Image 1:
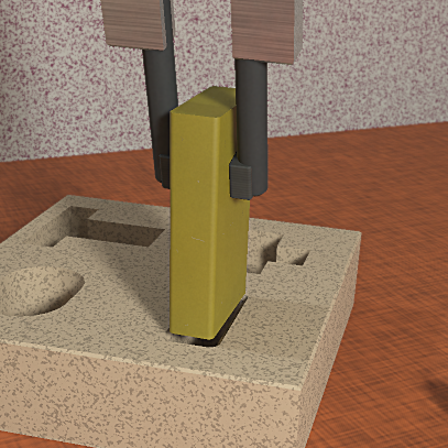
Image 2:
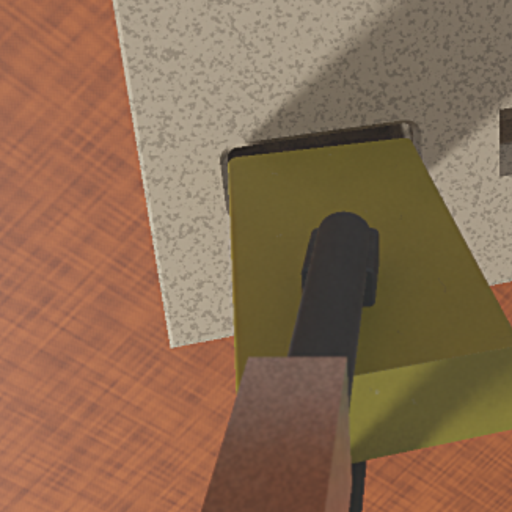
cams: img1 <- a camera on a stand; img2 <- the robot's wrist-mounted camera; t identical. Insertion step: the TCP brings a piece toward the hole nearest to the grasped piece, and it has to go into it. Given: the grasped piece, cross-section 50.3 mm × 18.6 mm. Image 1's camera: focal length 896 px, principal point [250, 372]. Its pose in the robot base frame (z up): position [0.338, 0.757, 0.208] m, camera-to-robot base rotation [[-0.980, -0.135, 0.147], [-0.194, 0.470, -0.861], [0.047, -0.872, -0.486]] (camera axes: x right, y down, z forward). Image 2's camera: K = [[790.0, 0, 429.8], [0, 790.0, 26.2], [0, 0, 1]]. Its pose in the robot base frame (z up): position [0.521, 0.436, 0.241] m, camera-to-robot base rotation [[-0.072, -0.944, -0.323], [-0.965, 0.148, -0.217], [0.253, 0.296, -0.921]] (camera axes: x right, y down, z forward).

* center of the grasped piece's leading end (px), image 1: [209, 311]
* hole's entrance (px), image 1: [207, 315]
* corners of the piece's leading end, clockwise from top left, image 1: [206, 285], [246, 291], [212, 340], [167, 332]
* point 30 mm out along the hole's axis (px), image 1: [209, 249]
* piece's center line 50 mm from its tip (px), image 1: [212, 195]
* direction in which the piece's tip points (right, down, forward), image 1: [-0.05, 0.87, 0.49]
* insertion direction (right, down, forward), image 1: [-0.05, 0.87, 0.49]
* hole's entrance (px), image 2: [325, 170]
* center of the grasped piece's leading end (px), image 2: [324, 177]
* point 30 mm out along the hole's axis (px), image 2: [341, 227]
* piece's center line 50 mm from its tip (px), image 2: [353, 286]
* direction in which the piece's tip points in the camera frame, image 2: [-0.25, -0.30, 0.92]
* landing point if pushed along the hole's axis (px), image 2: [322, 173]
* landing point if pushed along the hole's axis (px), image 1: [209, 316]

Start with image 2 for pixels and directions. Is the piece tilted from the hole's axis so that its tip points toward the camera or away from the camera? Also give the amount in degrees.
0°

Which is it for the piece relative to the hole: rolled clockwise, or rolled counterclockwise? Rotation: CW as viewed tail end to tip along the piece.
clockwise

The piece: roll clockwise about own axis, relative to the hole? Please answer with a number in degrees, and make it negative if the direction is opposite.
2
